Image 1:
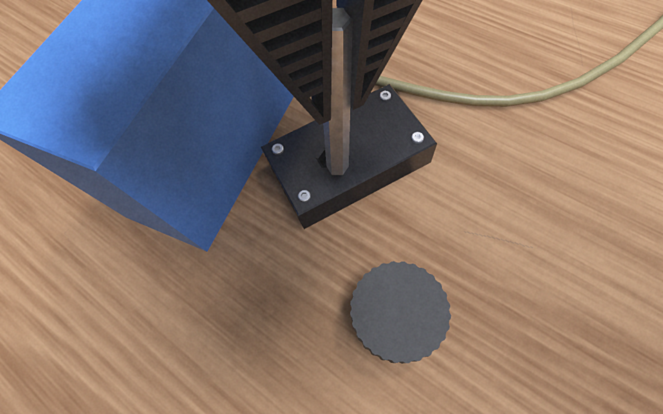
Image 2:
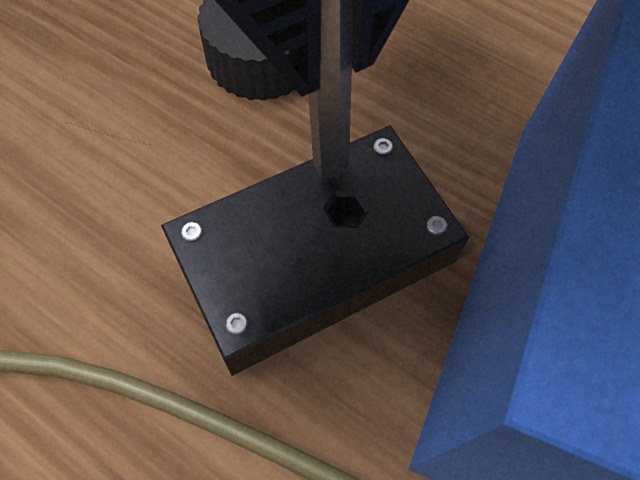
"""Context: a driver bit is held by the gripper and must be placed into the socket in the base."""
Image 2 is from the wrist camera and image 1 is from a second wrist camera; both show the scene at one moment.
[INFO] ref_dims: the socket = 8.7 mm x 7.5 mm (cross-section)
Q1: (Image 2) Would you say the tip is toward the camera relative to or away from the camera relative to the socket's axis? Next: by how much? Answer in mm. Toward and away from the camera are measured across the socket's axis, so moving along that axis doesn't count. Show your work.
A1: Image 2: tip at [331, 165], socket at [346, 209]
Image 1: tip at [337, 167], socket at [329, 157]
Let g be the gap along the axis, d the offset away from image 2's camera, and s the offset to the right in image 2
s ≈ -4.4 mm
In image 2 it looks 9.2 mm out along the axis: 0.48 g + 0.88 d + 0.03 s = 9.2
In image 1 it looks -4.1 mm out along the axis: 0.53 g - 0.83 d + 0.21 s = -4.1
Solving: g = 5.7 mm, d = 7.5 mm
=> Away, 7.5 mm
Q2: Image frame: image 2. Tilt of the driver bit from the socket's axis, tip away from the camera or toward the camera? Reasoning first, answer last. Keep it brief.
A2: Tip at [331, 165]
30 mm back along its center line: [329, 78]
If it were straight, that would be at [338, 75]
The difference has a component of 3.8 px toward the camera
At about 4.4 px/mm, that's 3.8 / 4.4 = 0.9 mm
Its top leans asin(0.9 / 30) = 2° that way, so its tip points away from the camera
=> Away
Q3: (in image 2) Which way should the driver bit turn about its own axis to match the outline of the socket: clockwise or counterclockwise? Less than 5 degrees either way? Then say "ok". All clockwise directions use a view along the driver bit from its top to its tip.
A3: ok
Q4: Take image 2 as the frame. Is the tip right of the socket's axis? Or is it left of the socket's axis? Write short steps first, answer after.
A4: Tip at [331, 165], socket at [346, 209]
Gap along the axis ≈ 5.8 mm
Pushed straight in, it lands at [330, 179]
Its miss has a component of 19.2 px left
Scale that way ≈ 4.34 px/mm
Offset = 19.2 / 4.34 = 4.4 mm
=> Left
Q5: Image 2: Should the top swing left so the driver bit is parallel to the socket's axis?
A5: No
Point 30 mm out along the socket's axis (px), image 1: [320, 106]
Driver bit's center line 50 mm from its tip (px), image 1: [334, 58]
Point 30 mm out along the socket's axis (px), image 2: [356, 131]
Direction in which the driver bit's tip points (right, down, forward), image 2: [0.03, 0.41, 0.91]
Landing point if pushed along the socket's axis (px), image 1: [338, 174]
